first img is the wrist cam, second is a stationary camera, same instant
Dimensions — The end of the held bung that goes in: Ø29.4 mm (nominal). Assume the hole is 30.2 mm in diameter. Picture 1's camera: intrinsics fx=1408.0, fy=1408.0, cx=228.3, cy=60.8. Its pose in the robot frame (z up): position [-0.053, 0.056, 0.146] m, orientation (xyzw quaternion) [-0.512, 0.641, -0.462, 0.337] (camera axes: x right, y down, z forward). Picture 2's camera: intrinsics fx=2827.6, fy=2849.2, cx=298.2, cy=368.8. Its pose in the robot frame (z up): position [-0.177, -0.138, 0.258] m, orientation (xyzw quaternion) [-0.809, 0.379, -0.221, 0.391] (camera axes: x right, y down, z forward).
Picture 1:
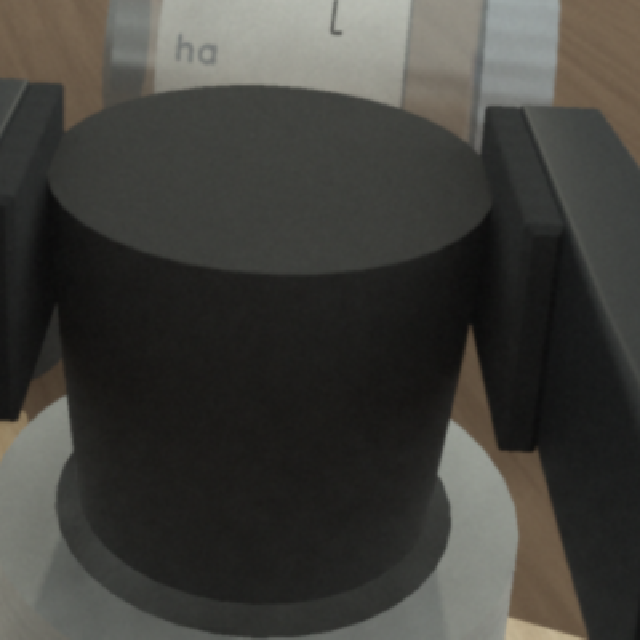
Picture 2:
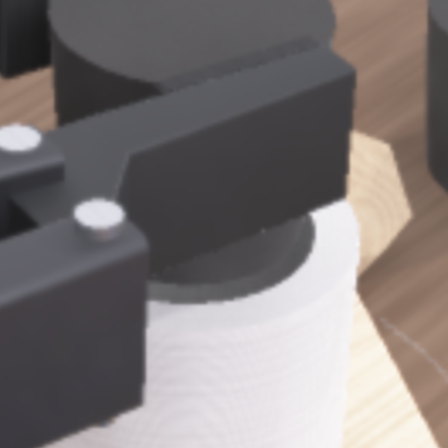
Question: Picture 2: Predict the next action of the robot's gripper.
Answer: It's lined up and straight, so guide it straight in.
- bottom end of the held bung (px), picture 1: [254, 480]
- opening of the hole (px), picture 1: [253, 494]
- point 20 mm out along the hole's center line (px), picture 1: [266, 263]
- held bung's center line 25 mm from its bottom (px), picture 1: [269, 184]
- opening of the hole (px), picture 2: [183, 226]
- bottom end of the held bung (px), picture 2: [184, 217]
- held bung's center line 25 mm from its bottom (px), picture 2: [191, 23]
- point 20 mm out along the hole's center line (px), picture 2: [190, 74]
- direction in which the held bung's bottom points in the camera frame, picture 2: [-0.06, 0.80, 0.59]
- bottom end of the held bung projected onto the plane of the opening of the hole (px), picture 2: [183, 226]
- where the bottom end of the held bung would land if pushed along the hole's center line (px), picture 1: [253, 494]
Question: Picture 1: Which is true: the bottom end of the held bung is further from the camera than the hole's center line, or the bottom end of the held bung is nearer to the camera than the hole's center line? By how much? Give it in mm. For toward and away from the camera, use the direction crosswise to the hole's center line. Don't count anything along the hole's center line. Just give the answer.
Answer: 0.0 mm
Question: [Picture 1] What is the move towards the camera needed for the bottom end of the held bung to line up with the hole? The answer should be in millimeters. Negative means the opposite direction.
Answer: 0.0
